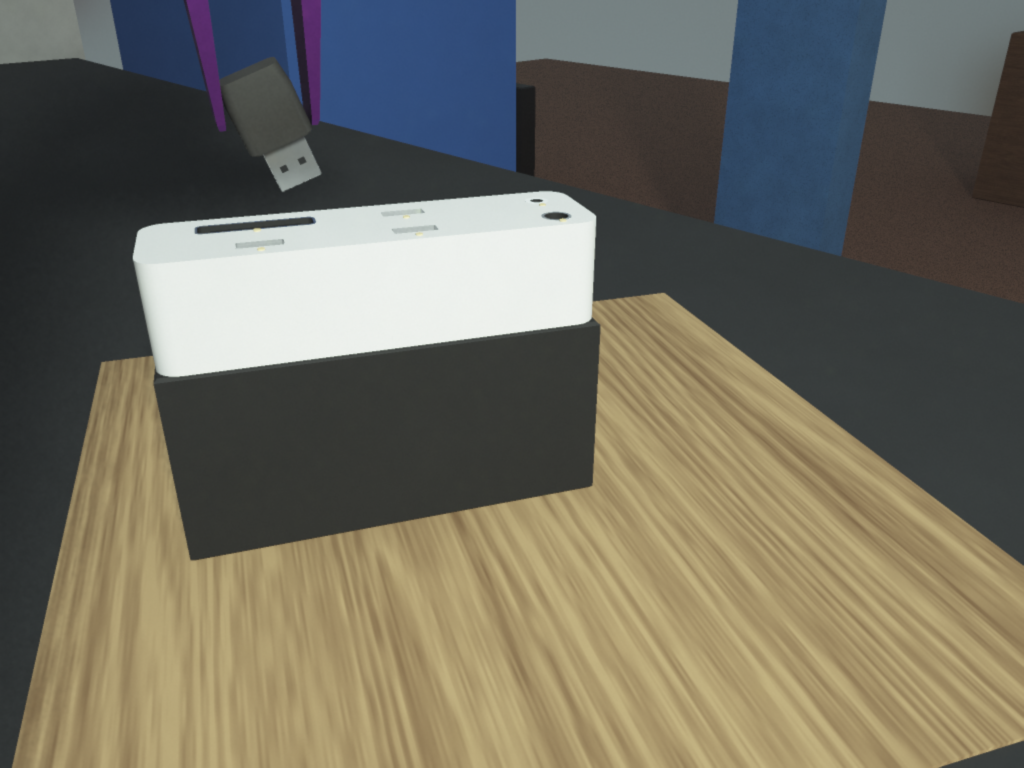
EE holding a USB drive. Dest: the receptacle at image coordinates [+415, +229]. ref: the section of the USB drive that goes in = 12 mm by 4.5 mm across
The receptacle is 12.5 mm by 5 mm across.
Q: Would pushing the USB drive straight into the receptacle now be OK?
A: No. Swing the USB drive's upper end 18.6° to the right and 9.7° away from the viewer, pivoting on its bottom. Twist it 3.4° clockwise, as seen from its upper end. Shift the USB drive 30.1 mm to the right and 11.0 mm toward the viewer. Then push it straight in.

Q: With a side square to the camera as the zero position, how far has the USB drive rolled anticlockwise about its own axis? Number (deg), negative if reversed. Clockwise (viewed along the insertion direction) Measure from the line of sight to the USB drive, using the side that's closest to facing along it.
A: 1.5
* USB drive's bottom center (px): (300, 180)
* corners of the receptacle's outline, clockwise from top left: (391, 228), (435, 224), (439, 229), (394, 233)
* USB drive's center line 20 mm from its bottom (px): (267, 113)
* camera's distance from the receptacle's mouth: 24.7 cm
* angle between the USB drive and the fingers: 21.0°
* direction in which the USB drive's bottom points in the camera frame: [0.29, 0.73, 0.62]
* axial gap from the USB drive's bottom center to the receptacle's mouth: 12.1 mm
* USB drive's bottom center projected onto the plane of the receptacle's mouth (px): (305, 223)
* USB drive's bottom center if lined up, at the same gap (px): (412, 185)
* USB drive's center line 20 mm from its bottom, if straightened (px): (292, 105)
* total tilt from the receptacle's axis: 20.9°
